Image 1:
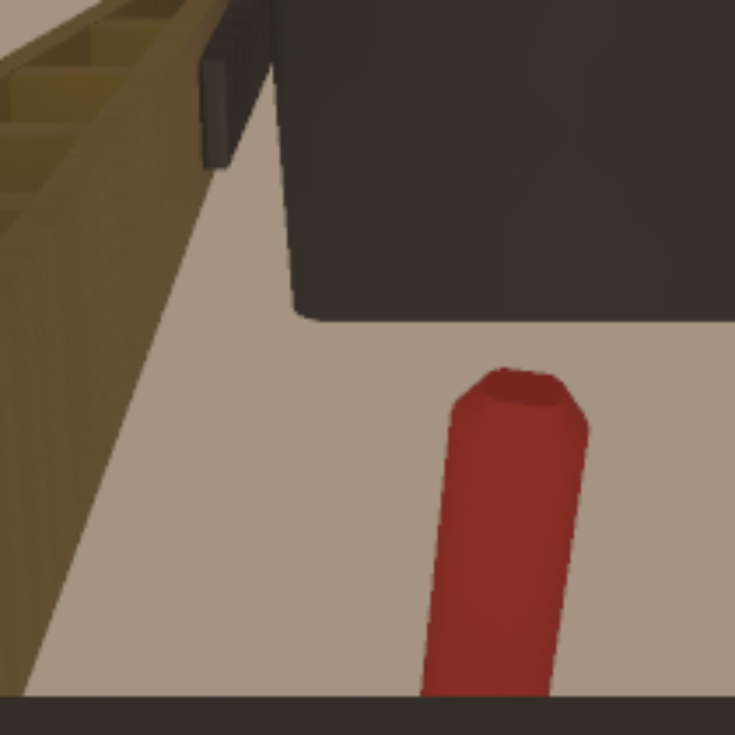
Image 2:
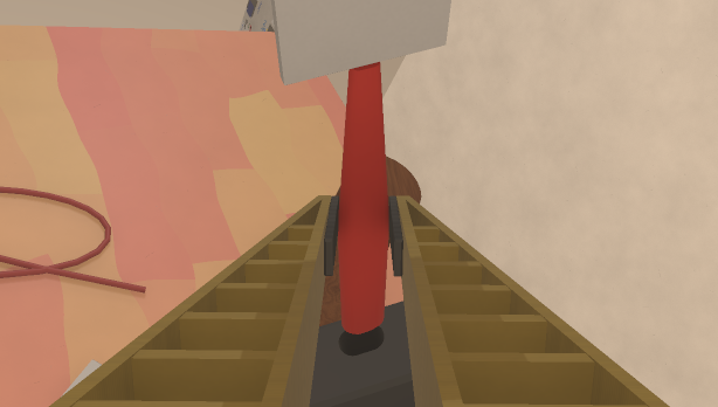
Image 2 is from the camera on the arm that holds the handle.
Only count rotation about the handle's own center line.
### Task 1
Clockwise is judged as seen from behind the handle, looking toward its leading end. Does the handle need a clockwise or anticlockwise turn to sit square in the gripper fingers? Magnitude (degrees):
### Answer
Clockwise, 21°
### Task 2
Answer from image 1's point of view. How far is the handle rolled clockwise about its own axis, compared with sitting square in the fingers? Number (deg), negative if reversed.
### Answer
21
